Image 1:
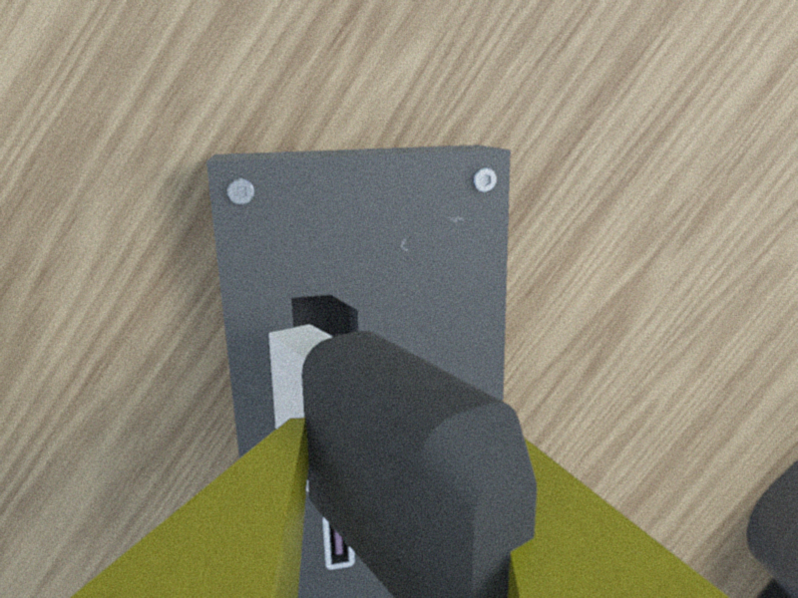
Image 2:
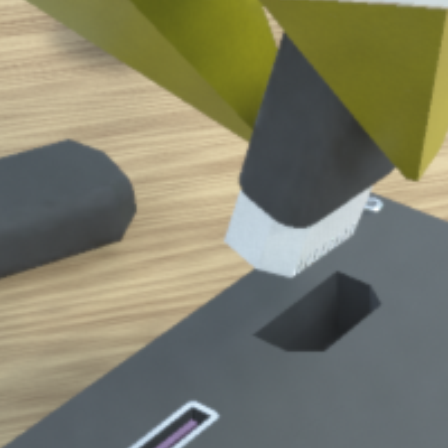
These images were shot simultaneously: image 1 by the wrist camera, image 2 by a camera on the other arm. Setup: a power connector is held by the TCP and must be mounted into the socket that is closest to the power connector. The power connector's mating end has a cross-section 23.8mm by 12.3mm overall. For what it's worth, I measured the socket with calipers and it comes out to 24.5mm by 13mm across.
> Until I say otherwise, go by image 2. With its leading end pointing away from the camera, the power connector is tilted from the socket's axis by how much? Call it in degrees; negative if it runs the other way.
14

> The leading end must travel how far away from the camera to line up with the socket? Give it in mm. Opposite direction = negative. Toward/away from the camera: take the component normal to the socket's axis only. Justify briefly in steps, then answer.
Image 2: leading end at (296, 234), socket at (324, 314)
Image 1: leading end at (305, 388), socket at (327, 352)
Let g be the gap along the axis, d the offset away from image 2's camera, and s the offset to the right in image 2
s ≈ -4.5 mm
In image 2 it looks 14.0 mm out along the axis: 0.8 g + 0.6 d + 0.01 s = 14.0
In image 1 it looks 5.2 mm out along the axis: 0.38 g - 0.81 d - 0.45 s = 5.2
Solving: g = 15.2 mm, d = 3.2 mm
Answer: -3.2

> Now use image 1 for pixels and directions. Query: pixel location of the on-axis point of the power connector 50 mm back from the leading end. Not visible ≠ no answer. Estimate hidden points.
(491, 539)

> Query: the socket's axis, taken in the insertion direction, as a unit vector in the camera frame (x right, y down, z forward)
[-0.20, -0.28, 0.94]

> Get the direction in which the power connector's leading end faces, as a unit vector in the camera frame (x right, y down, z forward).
[-0.55, -0.23, 0.81]

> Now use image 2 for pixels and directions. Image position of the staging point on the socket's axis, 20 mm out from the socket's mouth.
(321, 219)

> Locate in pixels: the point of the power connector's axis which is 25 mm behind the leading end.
(335, 128)

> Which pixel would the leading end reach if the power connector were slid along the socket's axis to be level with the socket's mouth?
(299, 305)

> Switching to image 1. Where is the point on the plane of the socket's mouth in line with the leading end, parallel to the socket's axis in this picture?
(300, 357)
